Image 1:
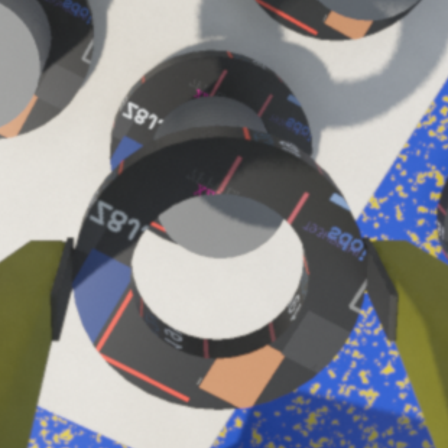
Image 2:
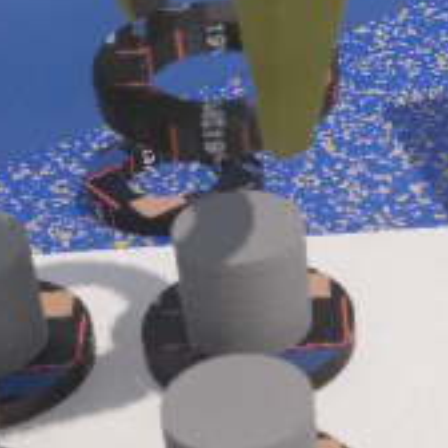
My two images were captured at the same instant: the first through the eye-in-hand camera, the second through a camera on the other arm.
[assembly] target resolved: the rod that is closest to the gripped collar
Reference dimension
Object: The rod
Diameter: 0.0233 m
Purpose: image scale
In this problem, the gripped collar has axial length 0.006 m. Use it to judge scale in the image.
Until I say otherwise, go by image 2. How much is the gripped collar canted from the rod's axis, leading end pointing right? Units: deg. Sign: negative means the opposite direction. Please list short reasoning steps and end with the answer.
Leading end at (219, 89)
10 mm back along its center line: (213, 35)
If it were straight, that would be at (213, 33)
The difference has a component of 0.0 px left
At about 6.37 px/mm, that's 0.0 / 6.37 = 0.0 mm
Its tail end leans asin(0.0 / 10) = 0° that way
Answer: 0

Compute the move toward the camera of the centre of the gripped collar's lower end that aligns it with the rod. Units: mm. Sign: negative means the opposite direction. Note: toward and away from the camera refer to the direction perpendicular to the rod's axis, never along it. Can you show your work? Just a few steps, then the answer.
Image 2: leading end at (219, 89), rod at (238, 225)
Image 1: leading end at (217, 260), rod at (223, 196)
Let g be the gap along the axis, d the offset away from image 2's camera, and s the offset to the right in image 2
s ≈ -0.5 mm
In image 2 it looks 22.4 mm out along the axis: 0.83 g + 0.55 d = 22.4
In image 1 it looks -3.1 mm across the axis (right is positive): 0.76 d - 0.65 s = -3.1
Solving: g = 30.0 mm, d = -4.5 mm
Answer: -4.5

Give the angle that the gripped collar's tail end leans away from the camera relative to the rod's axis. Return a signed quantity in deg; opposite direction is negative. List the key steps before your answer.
If it were straight, the gripped collar would be seen about 62° from end-on
It's seen about 58° from end-on
Its tail end leans 62 - 58 = 4° toward the camera, so its leading end points away from the camera
Answer: -4
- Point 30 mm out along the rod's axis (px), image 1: (245, 276)
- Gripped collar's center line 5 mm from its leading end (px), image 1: (219, 276)
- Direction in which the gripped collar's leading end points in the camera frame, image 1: [0.00, -0.22, 0.97]
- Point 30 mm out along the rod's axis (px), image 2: (221, 75)
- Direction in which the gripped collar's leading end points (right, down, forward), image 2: [-0.03, 0.77, 0.64]
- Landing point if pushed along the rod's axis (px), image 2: (237, 240)
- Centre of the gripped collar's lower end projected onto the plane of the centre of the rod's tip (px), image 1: (200, 183)
